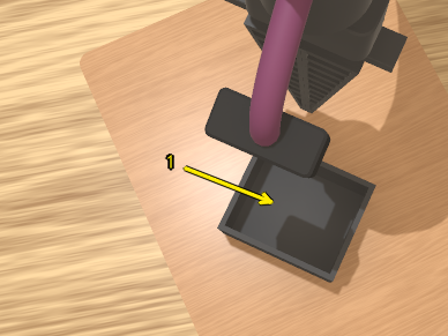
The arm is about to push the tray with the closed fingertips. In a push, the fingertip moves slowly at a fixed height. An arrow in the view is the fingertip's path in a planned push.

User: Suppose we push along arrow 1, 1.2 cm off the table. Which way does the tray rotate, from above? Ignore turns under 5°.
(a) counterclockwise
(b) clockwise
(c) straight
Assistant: c
